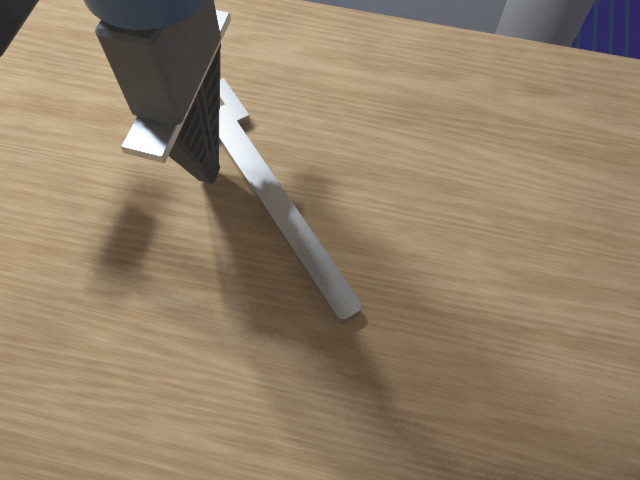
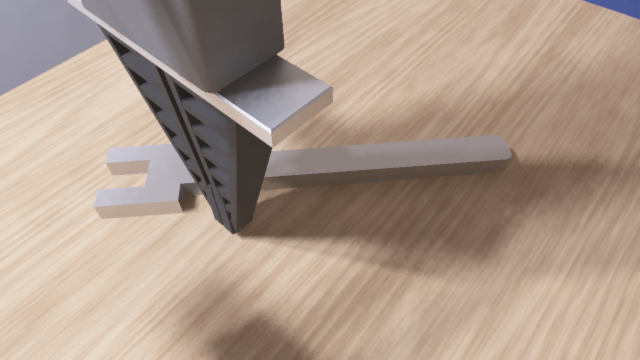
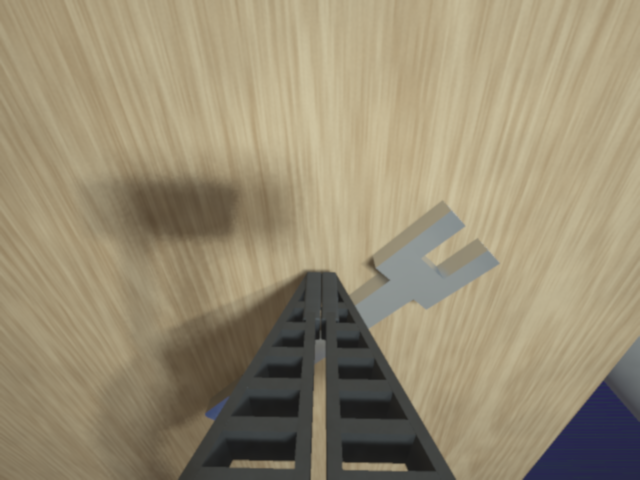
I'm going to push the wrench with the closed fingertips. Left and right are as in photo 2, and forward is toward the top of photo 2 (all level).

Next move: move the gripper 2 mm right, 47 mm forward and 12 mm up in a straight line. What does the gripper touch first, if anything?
The wrench
